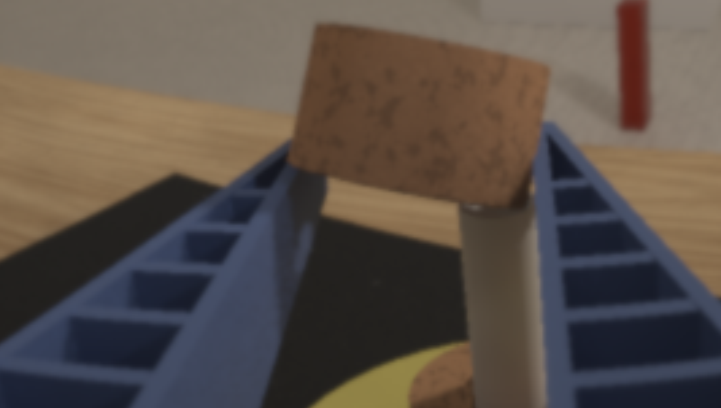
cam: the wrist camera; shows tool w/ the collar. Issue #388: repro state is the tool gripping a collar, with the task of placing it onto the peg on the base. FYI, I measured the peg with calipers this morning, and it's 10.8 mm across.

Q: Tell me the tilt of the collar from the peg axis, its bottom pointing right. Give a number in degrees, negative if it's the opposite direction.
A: -15

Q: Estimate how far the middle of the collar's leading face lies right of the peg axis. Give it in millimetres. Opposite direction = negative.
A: -11.6

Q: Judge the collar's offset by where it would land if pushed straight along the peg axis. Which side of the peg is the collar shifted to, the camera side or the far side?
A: The camera side, 10.3 mm.

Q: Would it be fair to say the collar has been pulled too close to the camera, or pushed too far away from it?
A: pulled

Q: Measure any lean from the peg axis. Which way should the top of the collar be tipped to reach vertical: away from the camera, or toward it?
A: toward

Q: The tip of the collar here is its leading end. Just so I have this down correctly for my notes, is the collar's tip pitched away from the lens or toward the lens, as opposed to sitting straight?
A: Toward

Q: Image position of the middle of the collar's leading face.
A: [406, 186]

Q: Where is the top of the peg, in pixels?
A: [496, 200]

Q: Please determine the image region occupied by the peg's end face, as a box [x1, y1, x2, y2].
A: [457, 183, 534, 218]

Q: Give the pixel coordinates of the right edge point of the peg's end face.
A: [534, 197]

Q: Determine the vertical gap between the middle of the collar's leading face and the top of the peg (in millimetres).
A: 8.4

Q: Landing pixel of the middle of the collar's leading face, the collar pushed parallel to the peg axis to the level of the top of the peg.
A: [412, 242]

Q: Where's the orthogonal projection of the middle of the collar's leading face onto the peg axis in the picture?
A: [492, 146]
